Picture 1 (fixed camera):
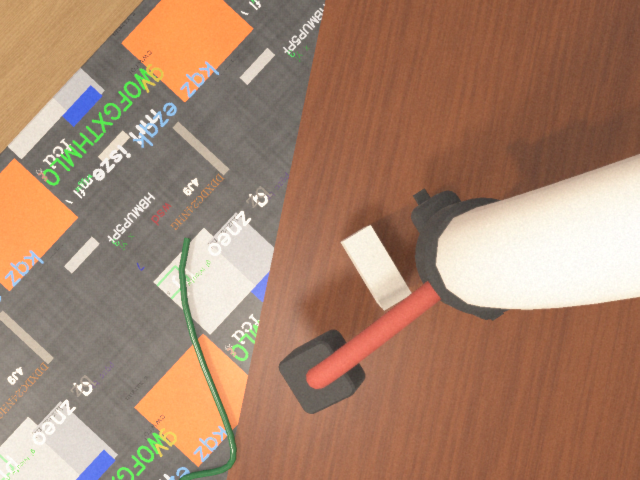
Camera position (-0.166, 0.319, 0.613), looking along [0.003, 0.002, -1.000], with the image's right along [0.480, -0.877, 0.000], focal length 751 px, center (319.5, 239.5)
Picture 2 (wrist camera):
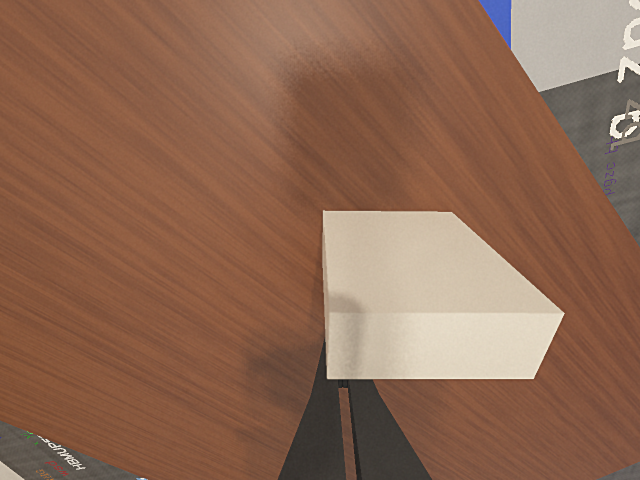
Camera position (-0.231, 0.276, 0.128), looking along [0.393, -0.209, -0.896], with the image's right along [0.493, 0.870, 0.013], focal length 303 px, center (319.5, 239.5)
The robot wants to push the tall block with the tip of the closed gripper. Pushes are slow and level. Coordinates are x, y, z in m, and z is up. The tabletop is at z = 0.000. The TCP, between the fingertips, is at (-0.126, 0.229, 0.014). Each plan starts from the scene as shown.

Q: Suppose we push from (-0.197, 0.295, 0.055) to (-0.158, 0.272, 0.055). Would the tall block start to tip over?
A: Yes

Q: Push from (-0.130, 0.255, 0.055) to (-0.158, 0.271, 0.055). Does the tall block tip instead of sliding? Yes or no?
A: Yes

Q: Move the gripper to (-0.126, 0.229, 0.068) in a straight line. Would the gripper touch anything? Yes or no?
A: No

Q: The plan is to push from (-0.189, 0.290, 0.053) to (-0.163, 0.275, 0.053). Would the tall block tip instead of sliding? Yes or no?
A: Yes

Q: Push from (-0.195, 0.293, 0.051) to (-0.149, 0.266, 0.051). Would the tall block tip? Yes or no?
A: Yes

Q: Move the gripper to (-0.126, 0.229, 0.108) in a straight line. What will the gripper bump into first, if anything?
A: Nothing
